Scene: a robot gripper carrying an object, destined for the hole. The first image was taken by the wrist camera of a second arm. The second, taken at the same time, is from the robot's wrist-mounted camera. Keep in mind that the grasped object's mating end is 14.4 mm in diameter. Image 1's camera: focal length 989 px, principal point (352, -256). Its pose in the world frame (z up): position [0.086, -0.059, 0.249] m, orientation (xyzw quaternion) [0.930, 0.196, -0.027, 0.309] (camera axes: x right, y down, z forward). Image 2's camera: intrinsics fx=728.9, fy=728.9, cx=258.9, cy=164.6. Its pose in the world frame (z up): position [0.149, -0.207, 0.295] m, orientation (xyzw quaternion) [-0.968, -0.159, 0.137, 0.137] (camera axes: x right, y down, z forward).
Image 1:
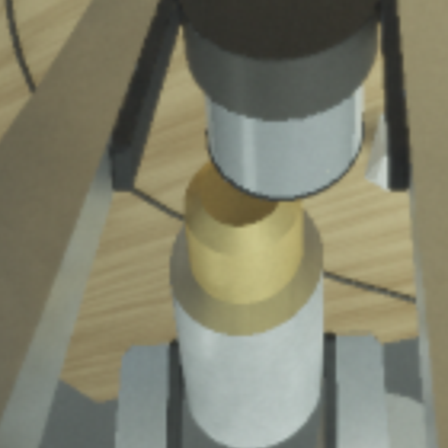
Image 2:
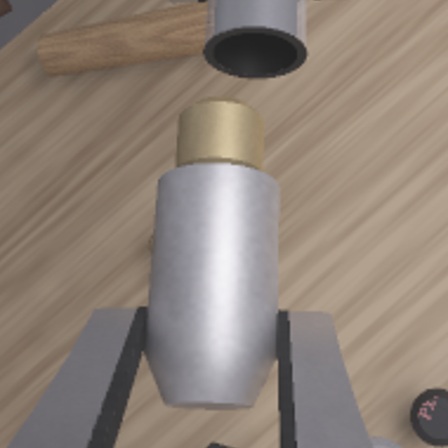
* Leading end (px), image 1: (242, 188)
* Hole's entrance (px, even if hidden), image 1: (285, 128)
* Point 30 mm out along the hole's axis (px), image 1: (290, 272)
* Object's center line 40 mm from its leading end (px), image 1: (254, 368)
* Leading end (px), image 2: (221, 110)
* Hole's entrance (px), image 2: (255, 54)
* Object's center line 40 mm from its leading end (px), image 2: (211, 350)
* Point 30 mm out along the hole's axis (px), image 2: (251, 219)
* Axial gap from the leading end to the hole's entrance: 11 mm
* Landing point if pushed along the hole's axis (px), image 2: (224, 53)
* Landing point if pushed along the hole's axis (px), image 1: (237, 131)
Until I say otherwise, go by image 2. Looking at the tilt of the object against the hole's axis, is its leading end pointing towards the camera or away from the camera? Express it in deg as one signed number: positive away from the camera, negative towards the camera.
2
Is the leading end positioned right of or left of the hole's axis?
Left
